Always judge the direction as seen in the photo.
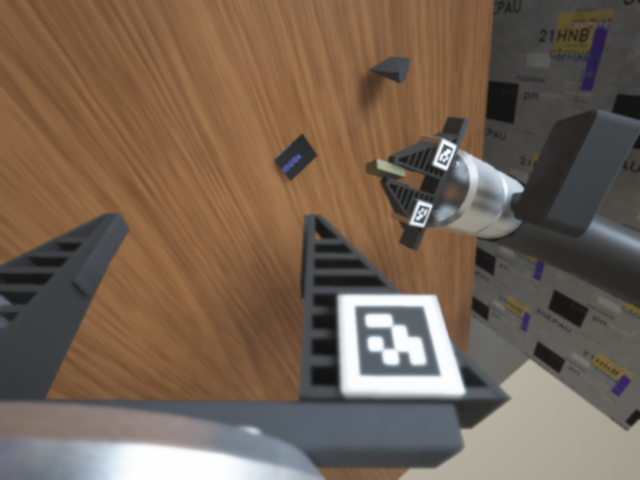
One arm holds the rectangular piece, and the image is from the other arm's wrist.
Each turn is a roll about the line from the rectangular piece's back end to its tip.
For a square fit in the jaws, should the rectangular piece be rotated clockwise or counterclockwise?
clockwise
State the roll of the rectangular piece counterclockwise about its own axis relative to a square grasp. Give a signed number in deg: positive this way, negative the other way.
30
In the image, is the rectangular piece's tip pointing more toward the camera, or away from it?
toward
